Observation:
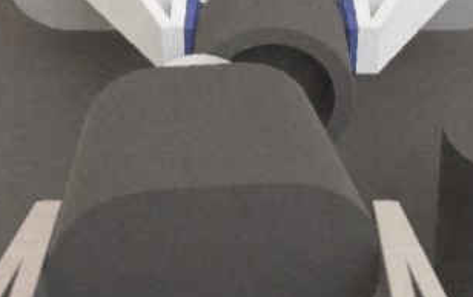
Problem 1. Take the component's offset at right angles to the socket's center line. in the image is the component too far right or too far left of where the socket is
too far left

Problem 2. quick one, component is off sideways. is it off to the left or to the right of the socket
to the left

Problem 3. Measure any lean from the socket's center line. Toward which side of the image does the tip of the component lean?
Left
